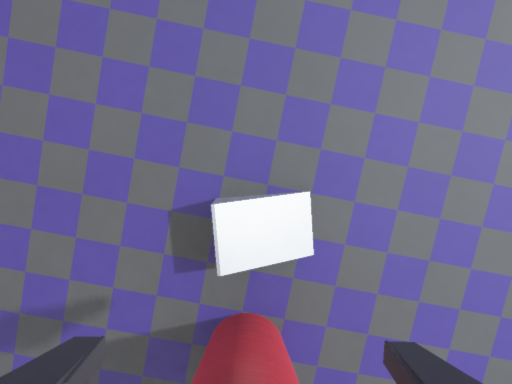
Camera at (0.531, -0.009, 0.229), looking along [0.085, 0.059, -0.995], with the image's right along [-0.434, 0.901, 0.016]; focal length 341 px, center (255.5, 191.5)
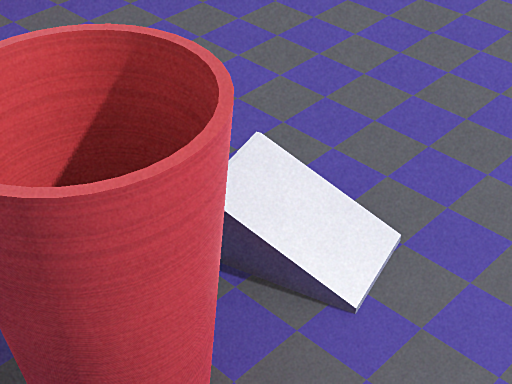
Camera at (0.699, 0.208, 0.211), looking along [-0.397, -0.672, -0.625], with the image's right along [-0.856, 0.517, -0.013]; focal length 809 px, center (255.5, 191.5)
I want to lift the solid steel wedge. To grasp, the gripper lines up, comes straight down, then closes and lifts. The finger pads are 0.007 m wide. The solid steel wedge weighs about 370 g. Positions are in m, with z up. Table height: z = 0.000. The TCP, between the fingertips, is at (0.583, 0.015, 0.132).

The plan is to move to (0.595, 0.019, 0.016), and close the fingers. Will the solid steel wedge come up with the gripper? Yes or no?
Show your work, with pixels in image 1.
Open fingertips: (180, 265) and (309, 267)
Their height above the table: 0.016 m
Way in: clear.
The fingers overlap it by 0.015 m from their tips.
They meet a corner or a slope.
That's too steep for friction to hold.
Answer: No

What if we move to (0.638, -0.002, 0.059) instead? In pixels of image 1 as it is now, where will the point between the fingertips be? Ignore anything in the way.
(172, 347)

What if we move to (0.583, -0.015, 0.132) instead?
(153, 308)
